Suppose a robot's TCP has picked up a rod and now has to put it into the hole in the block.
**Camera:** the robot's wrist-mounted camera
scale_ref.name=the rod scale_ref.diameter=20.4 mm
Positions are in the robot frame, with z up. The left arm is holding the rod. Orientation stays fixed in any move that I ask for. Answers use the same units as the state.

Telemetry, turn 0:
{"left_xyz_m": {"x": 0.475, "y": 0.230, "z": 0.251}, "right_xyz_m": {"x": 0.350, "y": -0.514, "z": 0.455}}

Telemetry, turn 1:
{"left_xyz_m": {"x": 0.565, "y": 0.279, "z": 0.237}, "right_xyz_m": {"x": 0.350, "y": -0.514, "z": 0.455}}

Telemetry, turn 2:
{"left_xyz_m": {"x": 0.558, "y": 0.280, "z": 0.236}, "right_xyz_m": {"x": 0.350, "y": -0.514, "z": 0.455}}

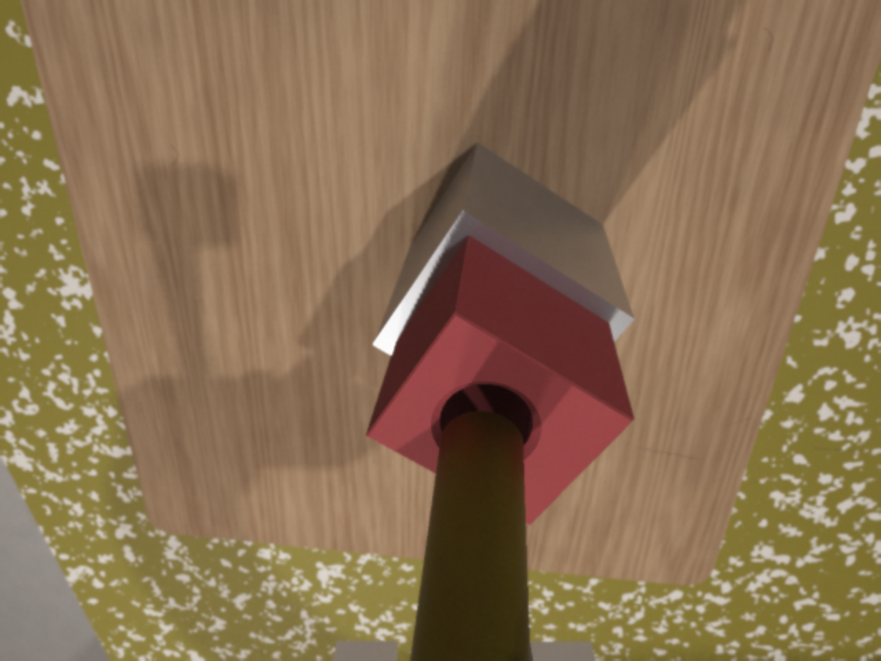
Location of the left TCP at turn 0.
{"x": 0.475, "y": 0.230, "z": 0.251}
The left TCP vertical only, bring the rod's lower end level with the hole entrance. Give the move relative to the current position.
{"x": 0.000, "y": 0.000, "z": -0.001}
